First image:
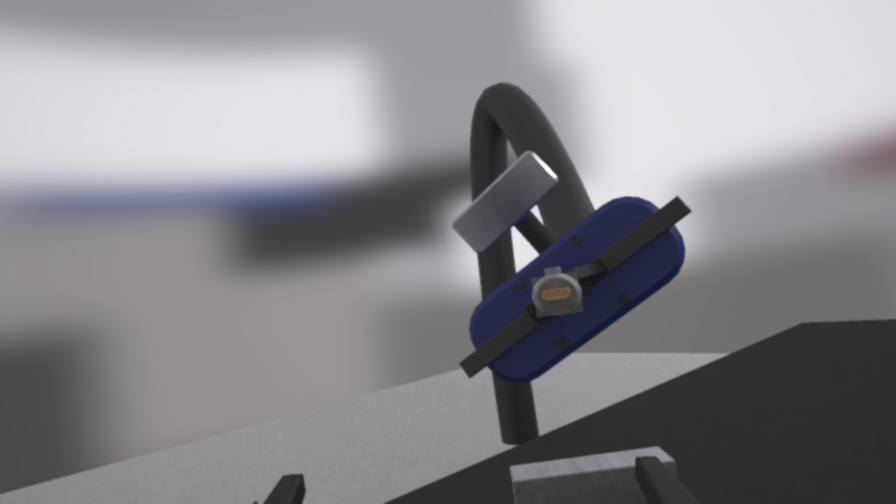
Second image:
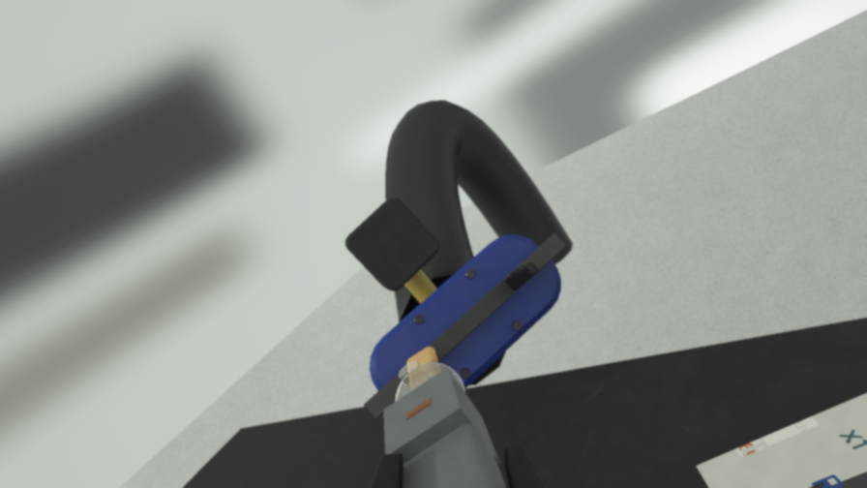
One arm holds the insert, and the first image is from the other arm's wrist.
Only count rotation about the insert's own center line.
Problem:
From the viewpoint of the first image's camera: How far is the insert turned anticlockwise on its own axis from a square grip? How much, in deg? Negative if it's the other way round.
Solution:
-29.3
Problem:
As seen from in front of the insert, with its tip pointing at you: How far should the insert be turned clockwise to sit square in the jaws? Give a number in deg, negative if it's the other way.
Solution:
-29.3
